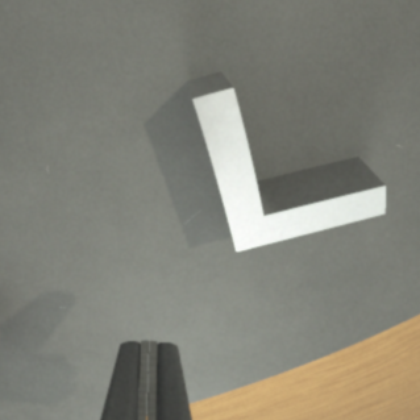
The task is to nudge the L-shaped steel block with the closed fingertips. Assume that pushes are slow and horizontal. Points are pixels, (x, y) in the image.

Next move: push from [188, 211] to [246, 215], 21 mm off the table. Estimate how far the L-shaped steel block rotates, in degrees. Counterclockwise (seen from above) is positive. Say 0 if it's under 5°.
15
